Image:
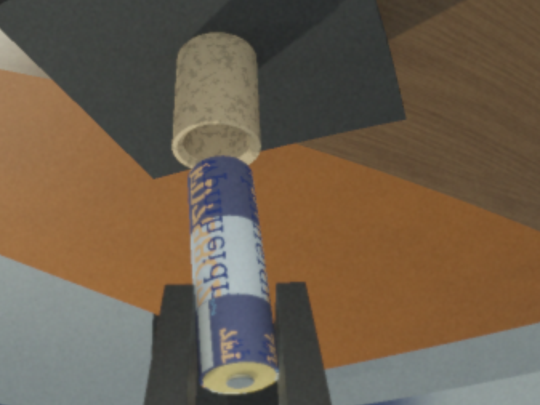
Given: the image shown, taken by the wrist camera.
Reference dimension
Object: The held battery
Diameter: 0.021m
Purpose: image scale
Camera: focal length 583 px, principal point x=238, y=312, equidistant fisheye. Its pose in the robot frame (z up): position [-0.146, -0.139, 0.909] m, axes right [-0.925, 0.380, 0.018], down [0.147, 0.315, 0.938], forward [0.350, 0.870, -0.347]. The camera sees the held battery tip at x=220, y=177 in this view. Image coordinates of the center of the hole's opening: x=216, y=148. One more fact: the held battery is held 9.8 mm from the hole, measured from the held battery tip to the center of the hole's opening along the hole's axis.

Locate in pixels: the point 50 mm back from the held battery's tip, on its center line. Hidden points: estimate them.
x=233, y=311
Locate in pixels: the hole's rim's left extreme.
x=183, y=148
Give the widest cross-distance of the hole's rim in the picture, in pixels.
67 px
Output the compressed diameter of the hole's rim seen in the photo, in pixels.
39 px
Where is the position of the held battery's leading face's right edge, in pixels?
x=252, y=176
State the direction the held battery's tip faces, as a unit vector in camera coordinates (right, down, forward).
[-0.09, -0.86, 0.50]
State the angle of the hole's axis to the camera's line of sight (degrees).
54°
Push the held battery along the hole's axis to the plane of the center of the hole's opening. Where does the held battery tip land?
x=220, y=153
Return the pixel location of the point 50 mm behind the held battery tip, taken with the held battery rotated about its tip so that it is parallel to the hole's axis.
x=220, y=325
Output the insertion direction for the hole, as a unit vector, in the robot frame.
[0.00, 0.00, -1.00]
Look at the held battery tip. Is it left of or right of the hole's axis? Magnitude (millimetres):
right, 1.1 mm
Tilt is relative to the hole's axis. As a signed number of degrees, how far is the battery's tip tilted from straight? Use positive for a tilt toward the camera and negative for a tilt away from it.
-10°
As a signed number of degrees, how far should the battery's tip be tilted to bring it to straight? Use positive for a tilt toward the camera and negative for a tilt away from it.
+10°
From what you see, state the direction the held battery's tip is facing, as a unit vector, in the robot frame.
[0.13, 0.13, -0.98]
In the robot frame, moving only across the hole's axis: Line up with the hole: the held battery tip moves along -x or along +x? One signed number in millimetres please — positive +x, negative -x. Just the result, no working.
-0.1
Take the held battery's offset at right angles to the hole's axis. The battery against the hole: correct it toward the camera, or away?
toward the camera
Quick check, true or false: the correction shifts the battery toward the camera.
True
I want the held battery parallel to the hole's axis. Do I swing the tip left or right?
right
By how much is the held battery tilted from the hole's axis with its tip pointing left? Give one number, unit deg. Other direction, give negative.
4
